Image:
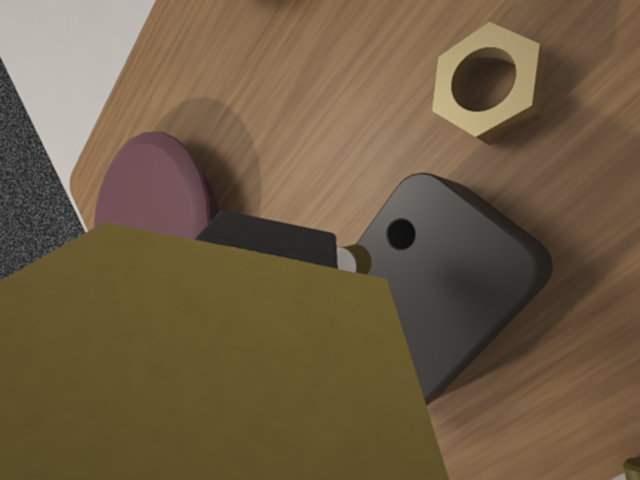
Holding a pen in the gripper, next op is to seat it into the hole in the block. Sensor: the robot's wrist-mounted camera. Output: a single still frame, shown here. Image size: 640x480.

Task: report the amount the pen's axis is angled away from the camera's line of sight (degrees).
35 degrees

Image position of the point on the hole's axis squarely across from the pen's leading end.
[355, 232]

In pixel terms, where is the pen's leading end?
[359, 260]

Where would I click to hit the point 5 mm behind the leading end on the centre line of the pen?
[349, 263]

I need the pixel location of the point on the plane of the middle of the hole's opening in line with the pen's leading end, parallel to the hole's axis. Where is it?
[403, 257]

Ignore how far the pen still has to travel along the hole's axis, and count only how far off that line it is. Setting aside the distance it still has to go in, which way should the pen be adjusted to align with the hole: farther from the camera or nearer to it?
Farther

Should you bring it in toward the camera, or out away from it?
Out away from it

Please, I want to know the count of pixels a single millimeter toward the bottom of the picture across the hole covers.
3.0

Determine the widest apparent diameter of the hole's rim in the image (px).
30 px

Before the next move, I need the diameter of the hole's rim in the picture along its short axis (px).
27 px

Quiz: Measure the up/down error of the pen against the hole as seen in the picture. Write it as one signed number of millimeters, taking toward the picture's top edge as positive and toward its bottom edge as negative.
-8 mm

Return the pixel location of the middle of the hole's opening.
[400, 234]

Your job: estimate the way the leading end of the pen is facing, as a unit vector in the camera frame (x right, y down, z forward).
[0.62, -0.12, 0.78]

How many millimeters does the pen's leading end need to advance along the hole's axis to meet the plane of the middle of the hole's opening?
29 mm
